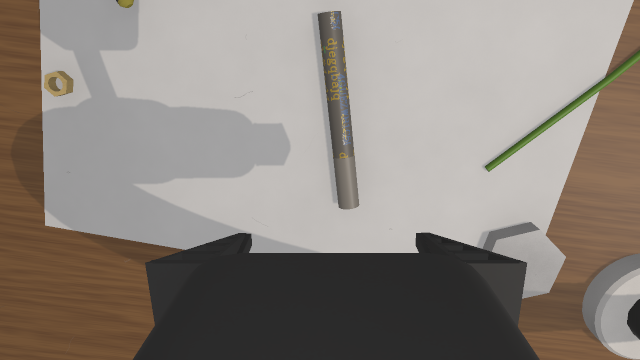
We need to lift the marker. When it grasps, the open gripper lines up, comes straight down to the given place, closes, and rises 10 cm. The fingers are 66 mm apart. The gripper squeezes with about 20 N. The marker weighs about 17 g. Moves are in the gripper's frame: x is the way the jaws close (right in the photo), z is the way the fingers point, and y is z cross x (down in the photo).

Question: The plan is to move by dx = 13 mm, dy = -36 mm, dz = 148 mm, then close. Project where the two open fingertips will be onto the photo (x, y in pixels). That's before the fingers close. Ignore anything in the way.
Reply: [304, 104] and [396, 103]

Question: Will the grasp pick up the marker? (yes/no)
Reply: yes

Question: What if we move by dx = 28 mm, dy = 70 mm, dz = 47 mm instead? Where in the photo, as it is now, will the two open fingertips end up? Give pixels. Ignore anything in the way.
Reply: [325, 315] and [443, 316]

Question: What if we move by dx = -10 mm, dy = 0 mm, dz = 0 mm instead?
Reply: [227, 239] and [390, 238]

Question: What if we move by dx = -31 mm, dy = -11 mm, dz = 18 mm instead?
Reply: [187, 198] and [336, 197]

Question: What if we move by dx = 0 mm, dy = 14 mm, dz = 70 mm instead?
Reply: [276, 208] and [390, 207]

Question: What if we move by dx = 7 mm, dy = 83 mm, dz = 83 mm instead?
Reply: [294, 299] and [394, 299]

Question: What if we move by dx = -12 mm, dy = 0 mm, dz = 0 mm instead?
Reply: [221, 239] and [384, 238]

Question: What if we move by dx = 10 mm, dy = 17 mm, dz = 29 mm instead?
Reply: [285, 244] and [422, 244]

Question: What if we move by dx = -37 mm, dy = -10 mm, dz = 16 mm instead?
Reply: [173, 203] and [324, 202]
